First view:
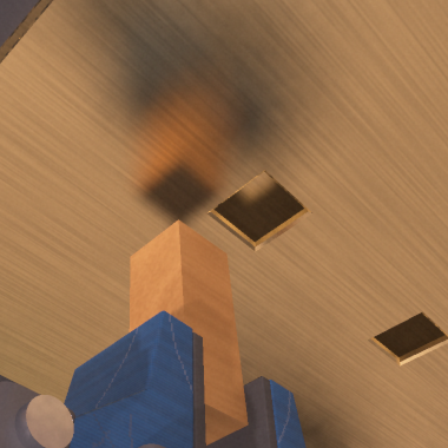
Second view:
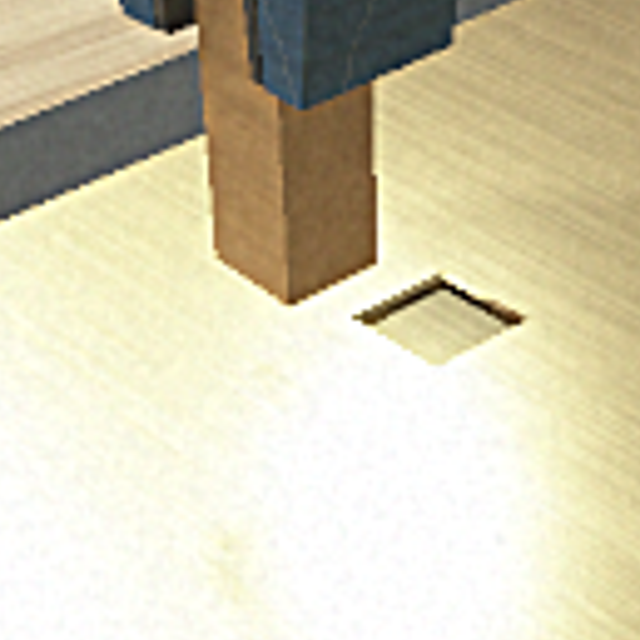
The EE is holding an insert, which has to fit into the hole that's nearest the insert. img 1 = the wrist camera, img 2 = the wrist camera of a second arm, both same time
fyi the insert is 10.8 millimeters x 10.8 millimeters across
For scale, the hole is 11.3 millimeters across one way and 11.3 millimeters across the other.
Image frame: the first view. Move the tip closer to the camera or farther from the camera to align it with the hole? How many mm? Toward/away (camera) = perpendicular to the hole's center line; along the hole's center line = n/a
closer, 1 mm
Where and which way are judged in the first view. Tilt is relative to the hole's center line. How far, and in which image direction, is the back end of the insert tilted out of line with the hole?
2° to the right
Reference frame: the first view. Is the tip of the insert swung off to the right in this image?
No.
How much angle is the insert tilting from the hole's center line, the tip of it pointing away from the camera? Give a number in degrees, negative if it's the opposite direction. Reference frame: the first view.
-2
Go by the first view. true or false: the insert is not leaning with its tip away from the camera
true
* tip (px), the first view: (178, 255)
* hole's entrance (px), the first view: (259, 213)
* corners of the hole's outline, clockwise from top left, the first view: (210, 213), (264, 173), (308, 213), (255, 248)
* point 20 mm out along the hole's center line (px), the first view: (271, 304)
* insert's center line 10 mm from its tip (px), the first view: (181, 304)
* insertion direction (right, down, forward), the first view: [0.00, -0.72, 0.69]
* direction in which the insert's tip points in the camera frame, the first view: [-0.04, -0.75, 0.66]
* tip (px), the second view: (296, 261)
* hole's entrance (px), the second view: (439, 318)
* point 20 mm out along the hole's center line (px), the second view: (432, 128)
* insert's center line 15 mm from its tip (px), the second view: (289, 116)
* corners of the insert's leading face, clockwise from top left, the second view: (215, 257), (303, 216), (377, 265), (288, 308)
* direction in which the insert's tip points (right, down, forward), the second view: [-0.05, 0.69, 0.72]
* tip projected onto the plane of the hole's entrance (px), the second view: (302, 329)
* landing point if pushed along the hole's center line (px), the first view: (178, 223)
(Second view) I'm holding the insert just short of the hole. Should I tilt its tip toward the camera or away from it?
Toward the camera.
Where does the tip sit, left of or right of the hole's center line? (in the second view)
left
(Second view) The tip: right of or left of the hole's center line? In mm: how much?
left, 13 mm
